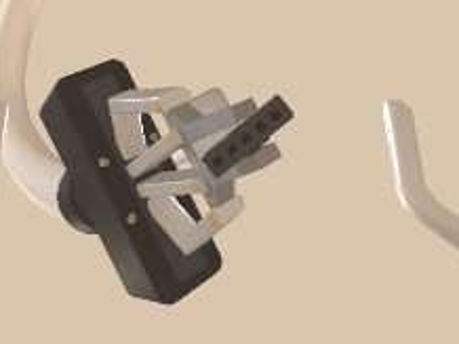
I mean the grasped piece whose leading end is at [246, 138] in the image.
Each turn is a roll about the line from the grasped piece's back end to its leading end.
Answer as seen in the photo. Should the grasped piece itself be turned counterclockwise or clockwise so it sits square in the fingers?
clockwise

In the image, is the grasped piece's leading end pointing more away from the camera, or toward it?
toward
